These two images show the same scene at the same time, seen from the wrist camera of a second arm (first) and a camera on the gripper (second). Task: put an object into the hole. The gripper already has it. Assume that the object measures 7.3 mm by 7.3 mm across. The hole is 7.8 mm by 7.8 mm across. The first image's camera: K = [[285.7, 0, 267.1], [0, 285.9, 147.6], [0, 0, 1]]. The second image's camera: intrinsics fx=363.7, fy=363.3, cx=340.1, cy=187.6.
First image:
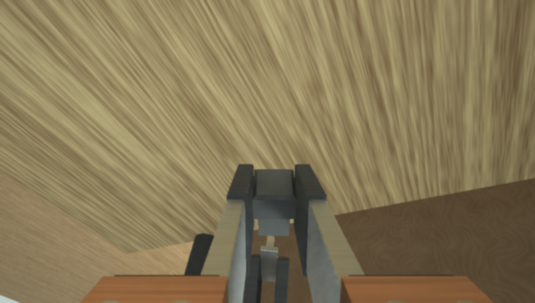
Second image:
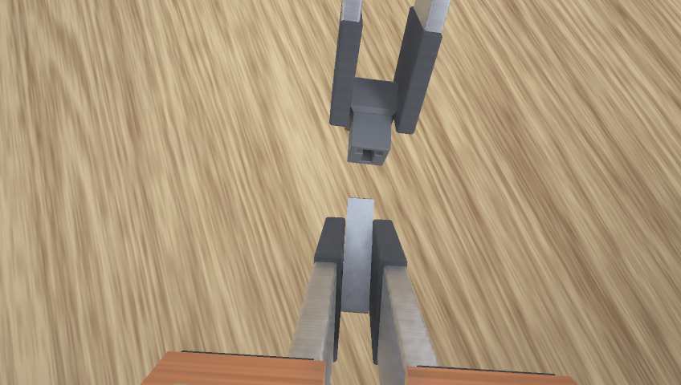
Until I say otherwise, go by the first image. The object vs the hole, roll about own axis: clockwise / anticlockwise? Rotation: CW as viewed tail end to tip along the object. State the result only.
Anticlockwise
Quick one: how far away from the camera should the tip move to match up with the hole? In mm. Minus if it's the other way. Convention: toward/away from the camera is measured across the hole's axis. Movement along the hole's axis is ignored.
-0.6
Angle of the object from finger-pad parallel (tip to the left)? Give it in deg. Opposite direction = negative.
-1
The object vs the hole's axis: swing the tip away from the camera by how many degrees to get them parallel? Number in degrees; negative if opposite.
3
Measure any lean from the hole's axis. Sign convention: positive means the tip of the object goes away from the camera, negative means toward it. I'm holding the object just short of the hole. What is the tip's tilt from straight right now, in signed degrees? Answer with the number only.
-3
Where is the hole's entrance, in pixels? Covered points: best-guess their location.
[273, 223]
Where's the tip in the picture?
[269, 243]
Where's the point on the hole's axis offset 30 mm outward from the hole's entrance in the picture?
[272, 263]
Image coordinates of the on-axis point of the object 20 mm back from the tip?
[269, 264]
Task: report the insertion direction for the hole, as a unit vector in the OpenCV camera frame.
[0.00, -0.77, -0.63]
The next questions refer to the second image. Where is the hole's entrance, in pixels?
[367, 156]
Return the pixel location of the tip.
[360, 201]
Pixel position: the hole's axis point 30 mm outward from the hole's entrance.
[362, 254]
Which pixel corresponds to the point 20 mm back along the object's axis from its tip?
[356, 271]
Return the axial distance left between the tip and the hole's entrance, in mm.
14.4
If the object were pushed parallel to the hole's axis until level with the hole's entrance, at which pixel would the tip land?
[363, 157]
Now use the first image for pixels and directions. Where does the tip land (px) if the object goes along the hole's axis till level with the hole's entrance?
[270, 222]
